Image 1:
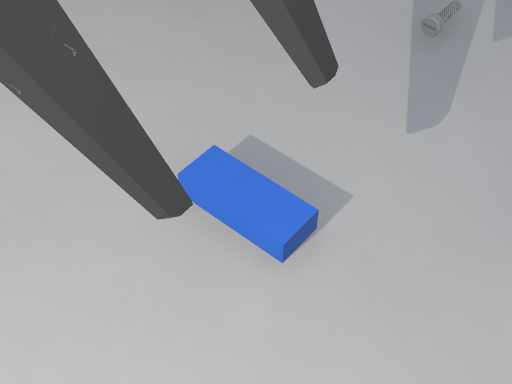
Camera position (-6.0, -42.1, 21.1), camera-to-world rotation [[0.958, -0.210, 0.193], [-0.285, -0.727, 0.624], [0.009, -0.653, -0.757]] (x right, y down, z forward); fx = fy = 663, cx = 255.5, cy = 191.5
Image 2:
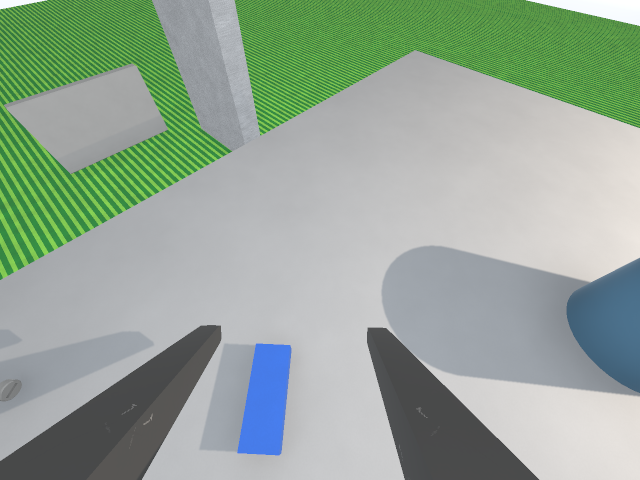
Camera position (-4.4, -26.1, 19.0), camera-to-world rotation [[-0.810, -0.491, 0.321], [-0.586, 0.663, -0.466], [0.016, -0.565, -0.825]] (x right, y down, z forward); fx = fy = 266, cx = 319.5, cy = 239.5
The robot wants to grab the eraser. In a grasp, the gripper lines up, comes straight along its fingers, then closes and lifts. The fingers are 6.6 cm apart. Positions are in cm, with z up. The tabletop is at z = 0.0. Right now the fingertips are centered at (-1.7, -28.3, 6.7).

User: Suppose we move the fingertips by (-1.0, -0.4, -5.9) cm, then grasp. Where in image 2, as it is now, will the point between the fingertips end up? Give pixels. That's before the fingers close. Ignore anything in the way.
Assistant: (317, 363)

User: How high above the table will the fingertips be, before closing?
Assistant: 0.7 cm

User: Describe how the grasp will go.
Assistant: A finger hits the eraser on the way in.

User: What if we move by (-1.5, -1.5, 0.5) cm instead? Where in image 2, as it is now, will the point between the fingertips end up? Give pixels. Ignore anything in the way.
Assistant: (341, 322)

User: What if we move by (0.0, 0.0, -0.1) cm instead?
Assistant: (294, 333)

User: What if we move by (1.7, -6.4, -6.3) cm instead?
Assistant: (334, 274)

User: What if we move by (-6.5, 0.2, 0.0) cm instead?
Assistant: (428, 442)

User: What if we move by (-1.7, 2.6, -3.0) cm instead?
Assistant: (291, 417)

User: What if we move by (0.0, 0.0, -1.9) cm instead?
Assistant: (296, 343)
